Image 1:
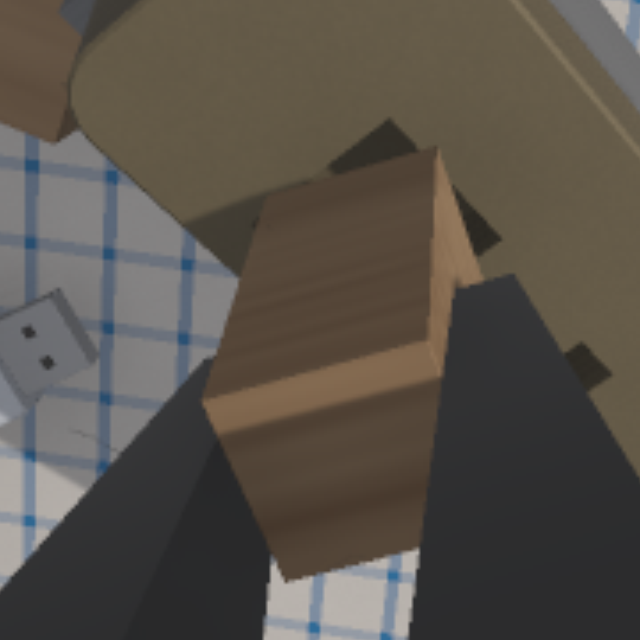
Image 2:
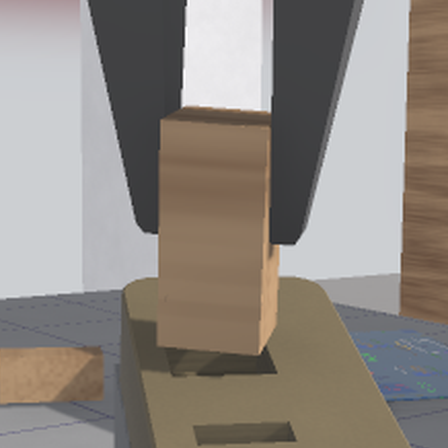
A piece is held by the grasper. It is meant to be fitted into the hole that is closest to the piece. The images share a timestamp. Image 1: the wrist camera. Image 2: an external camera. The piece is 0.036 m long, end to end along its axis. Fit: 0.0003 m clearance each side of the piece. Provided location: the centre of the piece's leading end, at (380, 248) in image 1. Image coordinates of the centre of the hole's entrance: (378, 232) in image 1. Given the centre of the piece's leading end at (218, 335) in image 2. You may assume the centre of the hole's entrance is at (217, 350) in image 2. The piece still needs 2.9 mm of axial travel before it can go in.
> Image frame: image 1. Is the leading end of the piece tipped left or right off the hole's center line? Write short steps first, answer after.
Leading end at (380, 248)
30 mm back along its center line: (359, 419)
If it were straight, that would be at (396, 452)
The difference has a component of 34.4 px left
At about 13.24 px/mm, that's 34.4 / 13.24 = 2.6 mm
Its tail end leans asin(2.6 / 30) = 5° that way, so its leading end points right
Final answer: Right
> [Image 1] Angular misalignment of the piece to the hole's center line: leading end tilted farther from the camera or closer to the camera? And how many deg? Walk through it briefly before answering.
Leading end at (380, 248)
30 mm back along its center line: (359, 419)
If it were straight, that would be at (396, 452)
The difference has a component of 33.4 px closer to the camera
At about 10.3 px/mm, that's 33.4 / 10.3 = 3.2 mm
Its tail end leans asin(3.2 / 30) = 6° that way, so its leading end points farther from the camera
Final answer: 6° farther
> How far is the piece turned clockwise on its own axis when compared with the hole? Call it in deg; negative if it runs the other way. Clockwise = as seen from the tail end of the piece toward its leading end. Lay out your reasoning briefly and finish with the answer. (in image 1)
Across its leading end, its midline runs from (297, 271) to (464, 224)
Matched to the hole, that would run from (314, 296) to (448, 198)
So it's rolled about 21° clockwise
Final answer: 21
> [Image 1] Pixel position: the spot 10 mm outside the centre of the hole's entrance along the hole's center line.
(382, 288)
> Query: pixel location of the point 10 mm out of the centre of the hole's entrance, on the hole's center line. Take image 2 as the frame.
(220, 296)
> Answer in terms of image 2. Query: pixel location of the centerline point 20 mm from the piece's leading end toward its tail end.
(222, 217)
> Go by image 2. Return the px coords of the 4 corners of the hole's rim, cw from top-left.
(159, 329), (259, 327), (278, 374), (171, 377)
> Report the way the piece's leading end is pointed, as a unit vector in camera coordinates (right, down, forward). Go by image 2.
[-0.06, 0.95, 0.31]
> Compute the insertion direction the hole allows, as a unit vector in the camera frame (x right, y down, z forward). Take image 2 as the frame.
[-0.10, 0.90, 0.43]
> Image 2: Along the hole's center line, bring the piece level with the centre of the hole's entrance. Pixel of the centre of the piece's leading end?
(217, 351)
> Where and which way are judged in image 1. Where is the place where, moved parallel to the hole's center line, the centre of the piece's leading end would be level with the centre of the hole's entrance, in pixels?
(379, 232)
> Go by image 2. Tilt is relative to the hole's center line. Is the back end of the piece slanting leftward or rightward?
It slants leftward.
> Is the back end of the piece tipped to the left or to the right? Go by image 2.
left
